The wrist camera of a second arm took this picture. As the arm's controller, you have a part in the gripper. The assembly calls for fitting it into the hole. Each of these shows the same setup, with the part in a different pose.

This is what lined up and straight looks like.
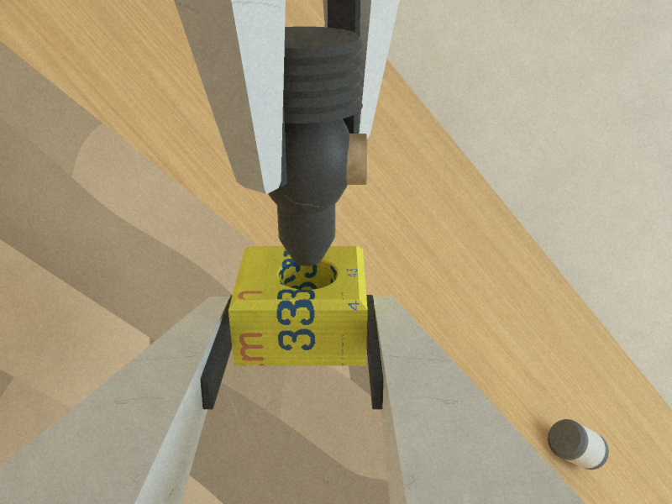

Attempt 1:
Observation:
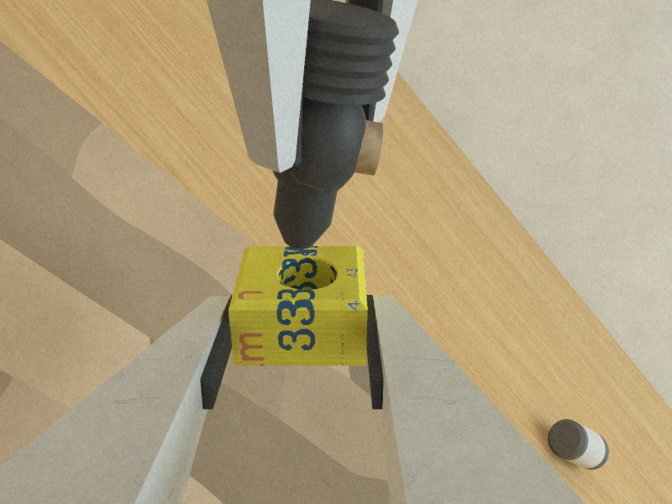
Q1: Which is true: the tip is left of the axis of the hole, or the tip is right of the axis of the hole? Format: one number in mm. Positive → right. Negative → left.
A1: -2

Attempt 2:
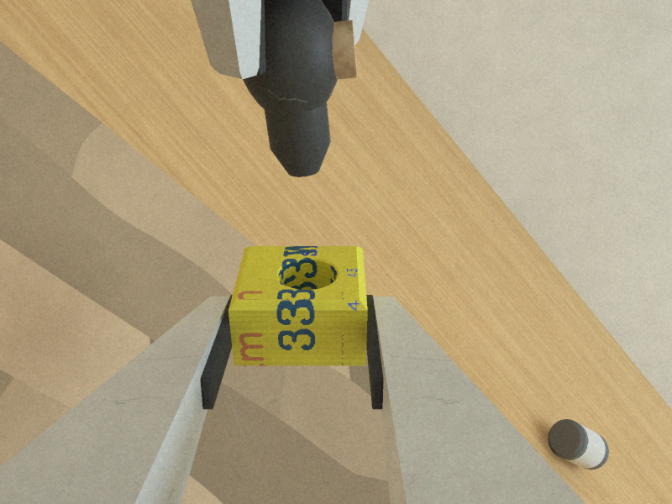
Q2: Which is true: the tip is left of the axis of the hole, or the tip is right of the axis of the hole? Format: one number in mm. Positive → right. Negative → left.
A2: 0

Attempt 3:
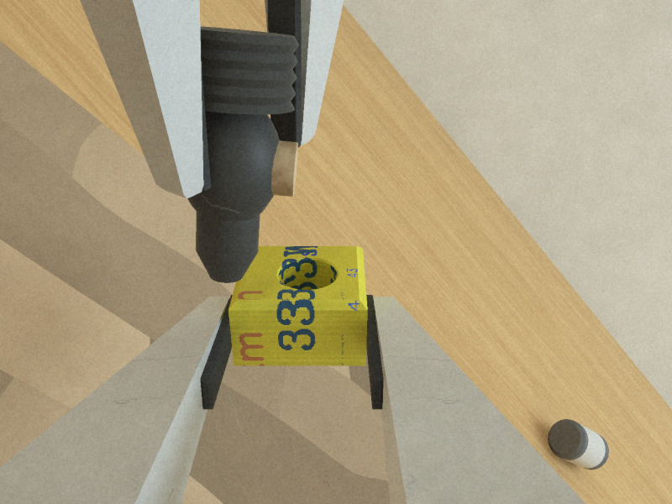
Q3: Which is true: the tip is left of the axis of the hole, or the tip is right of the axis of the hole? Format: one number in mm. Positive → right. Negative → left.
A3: -17

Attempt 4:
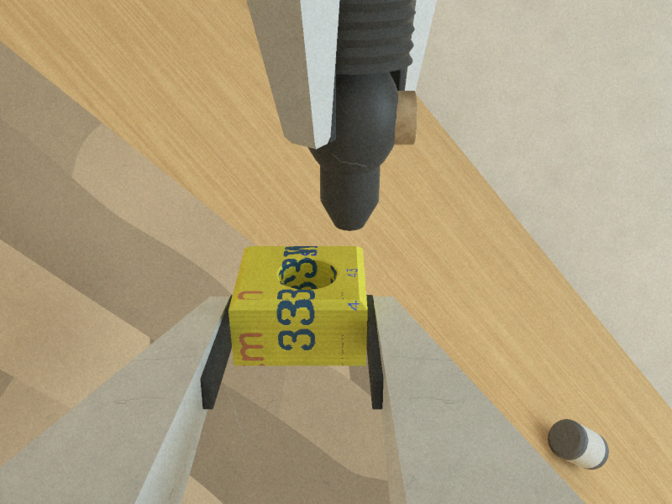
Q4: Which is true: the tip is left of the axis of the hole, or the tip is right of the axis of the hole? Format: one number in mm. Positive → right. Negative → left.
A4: 9

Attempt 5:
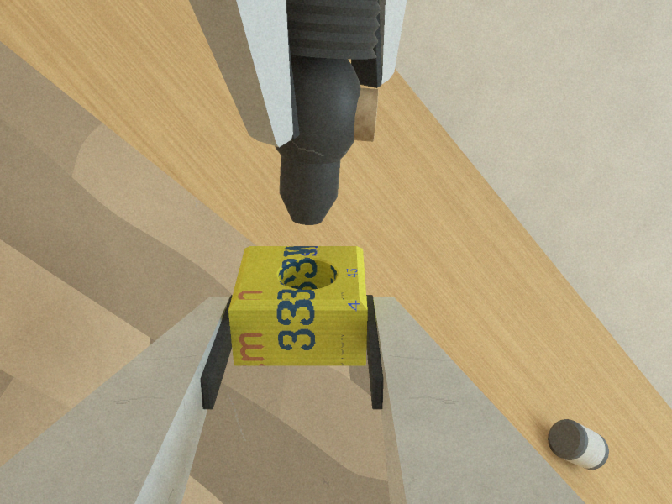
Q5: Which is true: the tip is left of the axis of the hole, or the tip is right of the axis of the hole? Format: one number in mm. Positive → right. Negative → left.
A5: 0

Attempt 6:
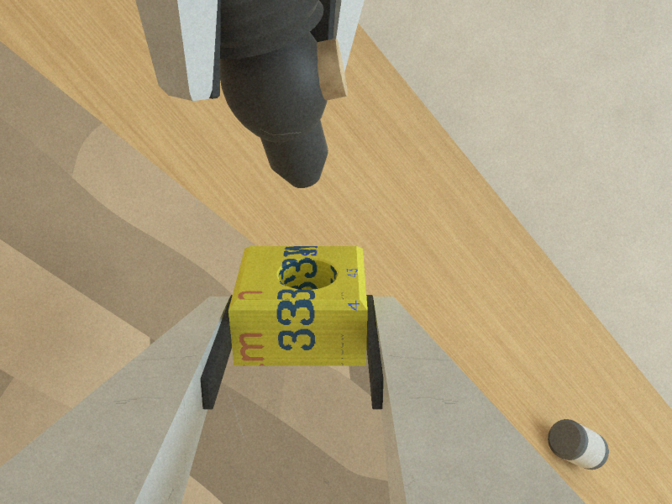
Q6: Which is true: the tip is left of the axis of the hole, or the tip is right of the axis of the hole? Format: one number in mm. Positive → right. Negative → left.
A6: 0

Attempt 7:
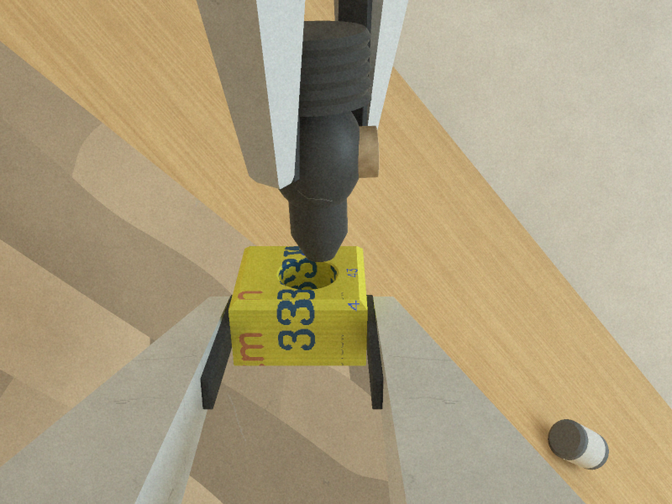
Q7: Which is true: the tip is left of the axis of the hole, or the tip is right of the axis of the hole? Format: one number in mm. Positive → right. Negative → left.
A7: 3
